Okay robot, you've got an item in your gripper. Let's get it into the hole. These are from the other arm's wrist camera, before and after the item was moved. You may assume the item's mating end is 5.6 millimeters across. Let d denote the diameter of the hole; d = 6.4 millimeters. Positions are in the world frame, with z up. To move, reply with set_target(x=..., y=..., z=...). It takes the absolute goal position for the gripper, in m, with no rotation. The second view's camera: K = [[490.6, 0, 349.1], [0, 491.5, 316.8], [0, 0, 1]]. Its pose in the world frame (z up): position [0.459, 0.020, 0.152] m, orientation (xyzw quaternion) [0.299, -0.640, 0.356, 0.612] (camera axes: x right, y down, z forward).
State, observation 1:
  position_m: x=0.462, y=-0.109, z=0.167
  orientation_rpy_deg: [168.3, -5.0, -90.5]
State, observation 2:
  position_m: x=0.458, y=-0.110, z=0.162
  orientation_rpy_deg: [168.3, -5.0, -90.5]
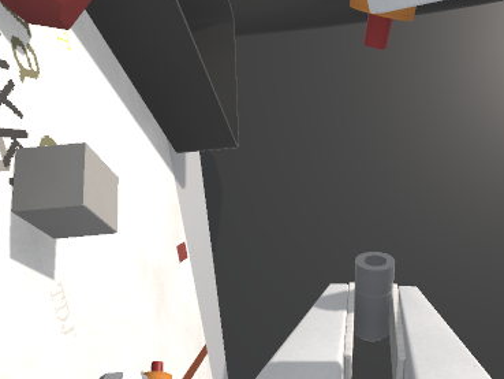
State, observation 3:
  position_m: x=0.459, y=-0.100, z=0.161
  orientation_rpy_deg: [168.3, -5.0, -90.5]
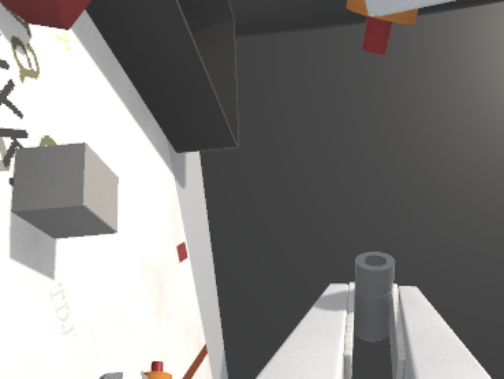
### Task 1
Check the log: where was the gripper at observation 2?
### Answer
x=0.458, y=-0.110, z=0.162

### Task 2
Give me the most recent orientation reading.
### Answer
[168.3, -5.0, -90.5]

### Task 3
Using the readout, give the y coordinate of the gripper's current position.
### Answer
-0.100

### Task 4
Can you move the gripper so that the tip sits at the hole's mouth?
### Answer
set_target(x=0.409, y=-0.098, z=0.159)

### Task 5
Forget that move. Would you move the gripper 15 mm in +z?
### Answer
set_target(x=0.459, y=-0.100, z=0.176)
